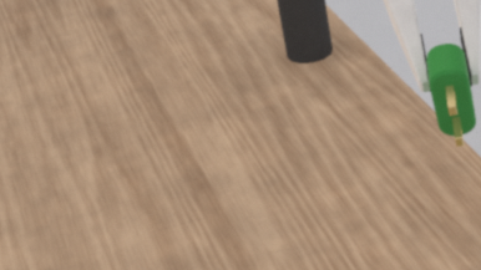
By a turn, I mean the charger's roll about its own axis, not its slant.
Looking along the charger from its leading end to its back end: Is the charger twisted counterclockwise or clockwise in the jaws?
Counterclockwise

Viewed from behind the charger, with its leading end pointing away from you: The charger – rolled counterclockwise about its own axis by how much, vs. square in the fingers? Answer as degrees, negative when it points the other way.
-4.4

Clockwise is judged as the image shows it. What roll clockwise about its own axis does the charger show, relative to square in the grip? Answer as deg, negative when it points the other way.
-4.4

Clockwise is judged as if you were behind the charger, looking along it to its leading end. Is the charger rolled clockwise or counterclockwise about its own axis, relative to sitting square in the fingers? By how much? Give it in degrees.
Clockwise, 4.4°
